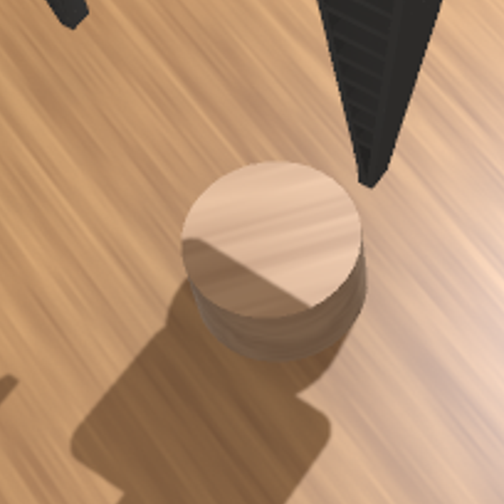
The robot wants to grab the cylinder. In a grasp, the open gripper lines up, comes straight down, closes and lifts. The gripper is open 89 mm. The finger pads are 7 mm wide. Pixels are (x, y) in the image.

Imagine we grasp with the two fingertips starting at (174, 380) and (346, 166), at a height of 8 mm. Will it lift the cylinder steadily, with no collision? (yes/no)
yes
